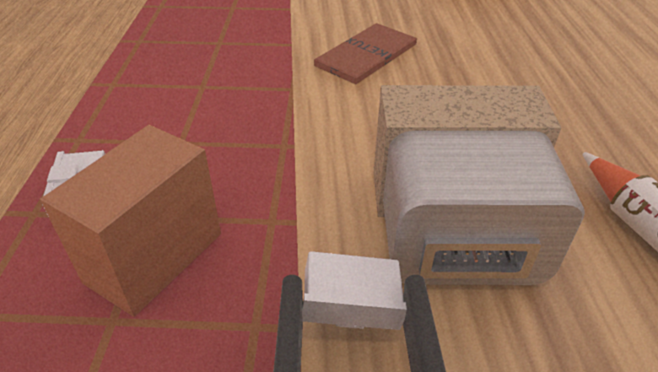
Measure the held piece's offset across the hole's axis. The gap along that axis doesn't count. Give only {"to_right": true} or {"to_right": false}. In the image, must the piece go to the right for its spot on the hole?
{"to_right": true}
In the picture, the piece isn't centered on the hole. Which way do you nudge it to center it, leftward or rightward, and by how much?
Rightward, 33.4 mm
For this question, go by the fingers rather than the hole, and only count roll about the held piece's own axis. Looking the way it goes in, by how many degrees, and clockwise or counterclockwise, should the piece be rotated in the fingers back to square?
It should be rotated 9° counterclockwise back to square.
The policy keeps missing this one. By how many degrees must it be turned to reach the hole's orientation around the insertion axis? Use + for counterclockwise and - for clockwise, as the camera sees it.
9°
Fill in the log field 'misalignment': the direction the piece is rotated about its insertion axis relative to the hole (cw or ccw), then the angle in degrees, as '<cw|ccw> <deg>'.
cw 9
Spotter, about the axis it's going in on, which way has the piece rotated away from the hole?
Clockwise
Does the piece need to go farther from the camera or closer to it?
Farther from the camera, by 7.8 mm.
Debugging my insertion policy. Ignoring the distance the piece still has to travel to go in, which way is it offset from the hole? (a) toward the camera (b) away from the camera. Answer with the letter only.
a
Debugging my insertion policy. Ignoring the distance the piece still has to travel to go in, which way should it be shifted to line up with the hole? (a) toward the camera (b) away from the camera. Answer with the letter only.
b
